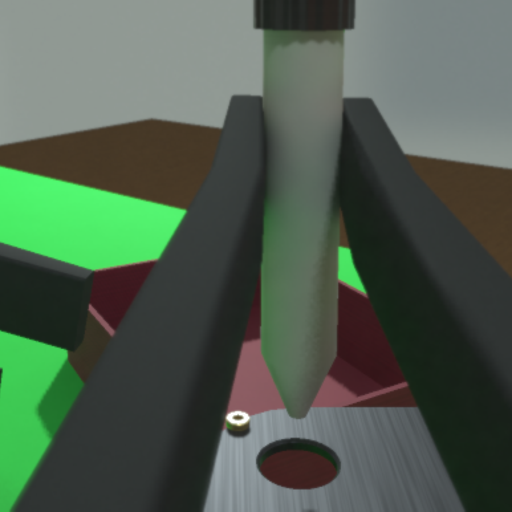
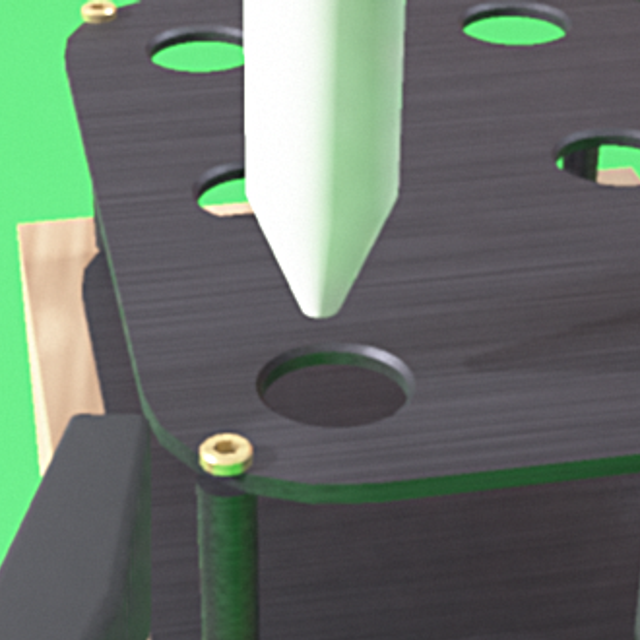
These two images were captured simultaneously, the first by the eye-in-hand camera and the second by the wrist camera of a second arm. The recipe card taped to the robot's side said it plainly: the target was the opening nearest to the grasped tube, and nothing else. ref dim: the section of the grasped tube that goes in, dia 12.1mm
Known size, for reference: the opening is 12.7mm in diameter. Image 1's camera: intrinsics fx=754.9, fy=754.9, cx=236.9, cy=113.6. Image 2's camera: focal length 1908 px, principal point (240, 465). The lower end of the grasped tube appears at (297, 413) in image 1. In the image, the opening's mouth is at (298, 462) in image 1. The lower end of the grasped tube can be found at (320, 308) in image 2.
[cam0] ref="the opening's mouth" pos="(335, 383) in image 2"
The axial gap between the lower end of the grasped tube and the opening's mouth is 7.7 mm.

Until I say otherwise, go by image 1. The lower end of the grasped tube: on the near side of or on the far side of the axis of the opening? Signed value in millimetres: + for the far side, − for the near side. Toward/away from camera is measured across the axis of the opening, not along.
1.3

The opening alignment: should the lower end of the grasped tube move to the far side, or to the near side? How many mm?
Near side, 1.3 mm

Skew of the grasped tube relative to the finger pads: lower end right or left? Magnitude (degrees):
Right, 1°

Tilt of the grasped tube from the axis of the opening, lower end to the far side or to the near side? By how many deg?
0°

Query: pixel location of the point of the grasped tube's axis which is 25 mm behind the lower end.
(299, 267)

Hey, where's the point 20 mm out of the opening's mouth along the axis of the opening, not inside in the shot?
(300, 346)

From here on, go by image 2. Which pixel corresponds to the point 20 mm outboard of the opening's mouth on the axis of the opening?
(337, 173)

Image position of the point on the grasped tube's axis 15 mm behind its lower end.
(323, 143)

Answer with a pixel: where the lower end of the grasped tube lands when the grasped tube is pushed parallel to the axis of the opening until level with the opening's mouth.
(320, 386)

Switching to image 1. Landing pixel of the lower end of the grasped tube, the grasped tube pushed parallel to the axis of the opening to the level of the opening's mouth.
(296, 457)
